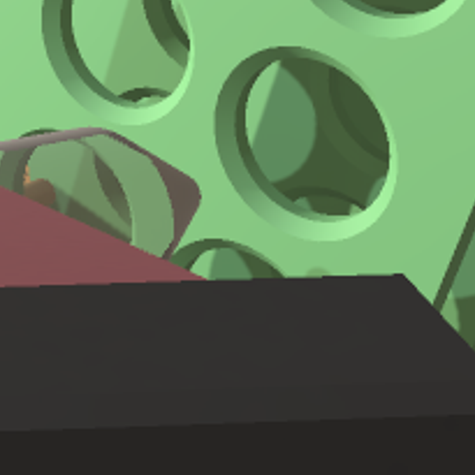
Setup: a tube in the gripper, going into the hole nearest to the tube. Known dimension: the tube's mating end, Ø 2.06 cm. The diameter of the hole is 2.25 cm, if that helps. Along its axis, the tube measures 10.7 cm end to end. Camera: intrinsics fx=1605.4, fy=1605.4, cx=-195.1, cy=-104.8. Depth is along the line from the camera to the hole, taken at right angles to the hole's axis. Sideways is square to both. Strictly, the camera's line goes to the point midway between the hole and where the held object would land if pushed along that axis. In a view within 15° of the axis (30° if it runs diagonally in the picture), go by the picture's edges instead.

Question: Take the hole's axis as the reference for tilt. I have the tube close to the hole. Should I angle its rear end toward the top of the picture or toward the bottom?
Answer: Bottom
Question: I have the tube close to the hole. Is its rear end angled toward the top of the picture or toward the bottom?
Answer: Top
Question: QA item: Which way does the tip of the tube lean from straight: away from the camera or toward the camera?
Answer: The tip leans 6° away from the camera.
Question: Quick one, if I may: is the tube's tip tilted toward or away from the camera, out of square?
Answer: Away
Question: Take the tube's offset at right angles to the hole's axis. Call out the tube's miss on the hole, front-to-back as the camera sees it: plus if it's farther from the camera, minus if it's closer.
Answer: +3.9 mm
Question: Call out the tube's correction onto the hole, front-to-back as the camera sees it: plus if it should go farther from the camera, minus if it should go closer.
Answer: -3.9 mm
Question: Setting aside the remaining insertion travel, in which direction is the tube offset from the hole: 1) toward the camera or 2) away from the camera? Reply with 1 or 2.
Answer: 2
